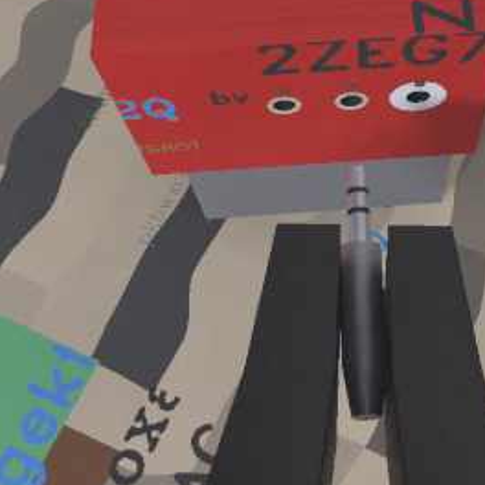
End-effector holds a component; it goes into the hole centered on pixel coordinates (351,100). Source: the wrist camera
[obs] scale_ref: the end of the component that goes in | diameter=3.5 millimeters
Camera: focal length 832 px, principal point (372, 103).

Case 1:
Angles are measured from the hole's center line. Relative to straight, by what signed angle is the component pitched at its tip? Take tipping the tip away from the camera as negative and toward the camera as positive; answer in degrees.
-2°
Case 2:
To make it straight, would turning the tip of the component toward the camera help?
Yes
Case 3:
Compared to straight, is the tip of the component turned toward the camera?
No
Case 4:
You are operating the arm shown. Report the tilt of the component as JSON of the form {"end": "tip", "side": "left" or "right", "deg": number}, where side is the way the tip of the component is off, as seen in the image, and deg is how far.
{"end": "tip", "side": "right", "deg": 2}
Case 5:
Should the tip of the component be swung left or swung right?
It should be swung left.
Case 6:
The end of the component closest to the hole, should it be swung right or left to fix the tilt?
It should be swung left.
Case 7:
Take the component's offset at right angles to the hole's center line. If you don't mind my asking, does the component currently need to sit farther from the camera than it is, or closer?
farther
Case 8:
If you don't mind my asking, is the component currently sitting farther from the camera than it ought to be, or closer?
closer
